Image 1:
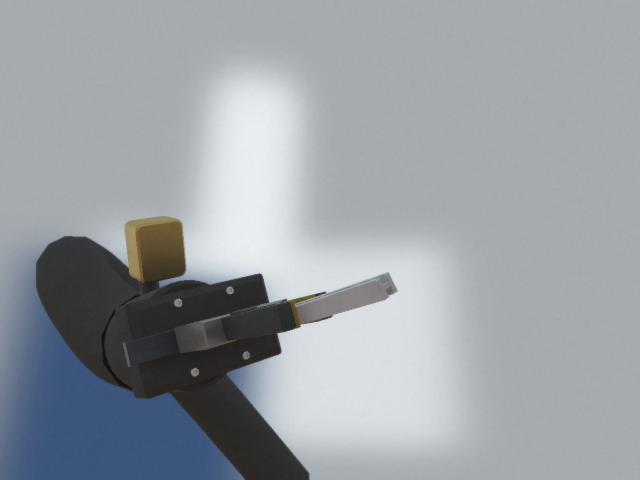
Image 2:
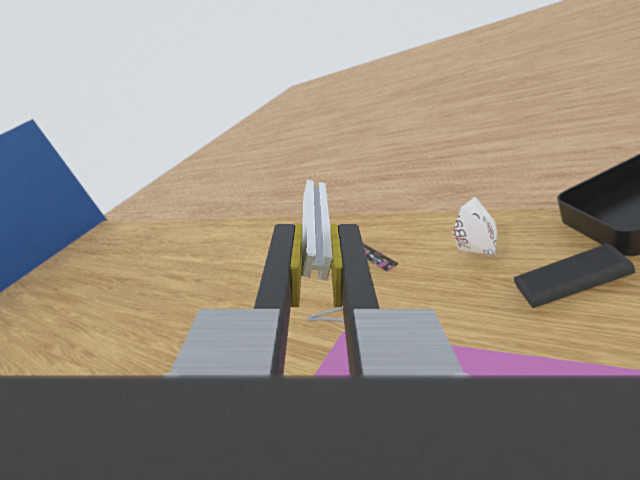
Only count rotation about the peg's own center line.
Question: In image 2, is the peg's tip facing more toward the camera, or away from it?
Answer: away
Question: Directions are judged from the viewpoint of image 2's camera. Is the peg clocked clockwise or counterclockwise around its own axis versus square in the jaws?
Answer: clockwise
